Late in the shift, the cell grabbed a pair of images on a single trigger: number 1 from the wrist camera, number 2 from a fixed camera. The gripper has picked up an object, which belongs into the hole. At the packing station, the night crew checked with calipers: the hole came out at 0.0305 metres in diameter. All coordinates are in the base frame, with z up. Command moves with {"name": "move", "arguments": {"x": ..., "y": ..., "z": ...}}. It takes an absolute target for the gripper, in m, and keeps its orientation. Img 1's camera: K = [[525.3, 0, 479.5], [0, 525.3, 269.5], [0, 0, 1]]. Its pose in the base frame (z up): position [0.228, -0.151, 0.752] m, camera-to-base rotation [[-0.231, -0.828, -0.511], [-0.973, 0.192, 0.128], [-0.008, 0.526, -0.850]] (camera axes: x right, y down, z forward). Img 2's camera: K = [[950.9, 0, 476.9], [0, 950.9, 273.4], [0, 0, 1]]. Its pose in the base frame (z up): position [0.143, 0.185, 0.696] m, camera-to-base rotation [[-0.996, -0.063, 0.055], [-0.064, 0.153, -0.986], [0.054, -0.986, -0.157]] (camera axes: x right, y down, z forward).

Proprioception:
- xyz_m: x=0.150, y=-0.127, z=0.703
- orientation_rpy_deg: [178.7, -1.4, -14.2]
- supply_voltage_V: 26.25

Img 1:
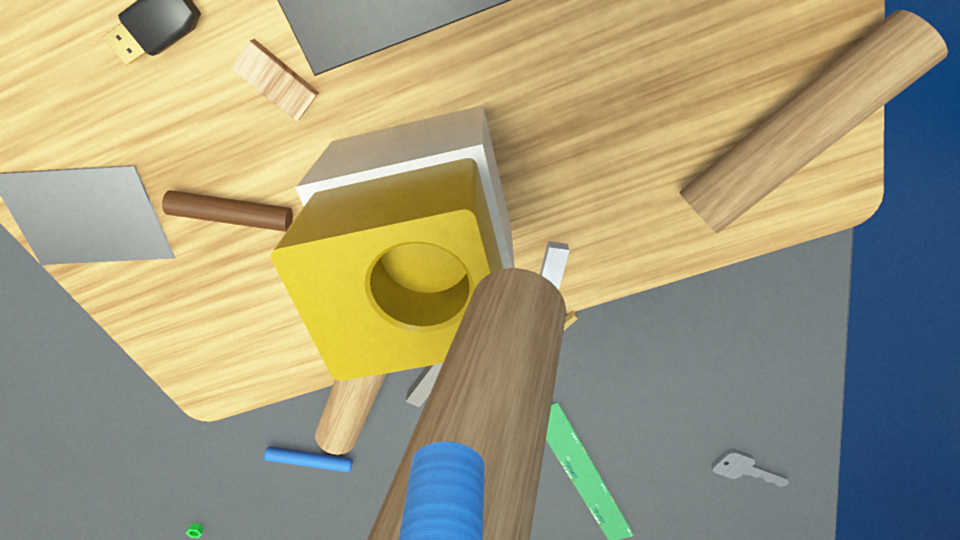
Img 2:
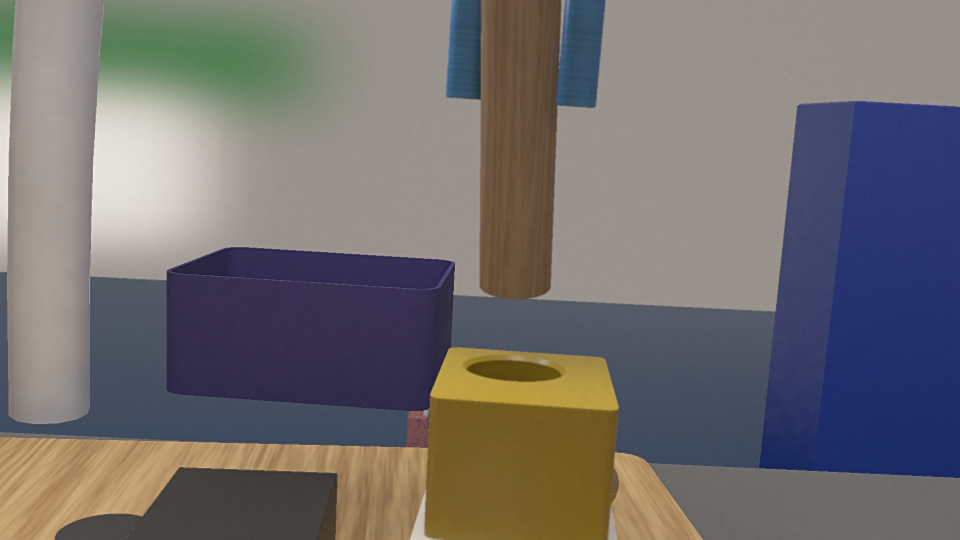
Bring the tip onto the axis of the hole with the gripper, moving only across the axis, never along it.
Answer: {"name": "move", "arguments": {"x": 0.148, "y": -0.097, "z": 0.703}}
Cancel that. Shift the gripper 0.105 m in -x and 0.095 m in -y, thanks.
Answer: {"name": "move", "arguments": {"x": 0.045, "y": -0.222, "z": 0.703}}
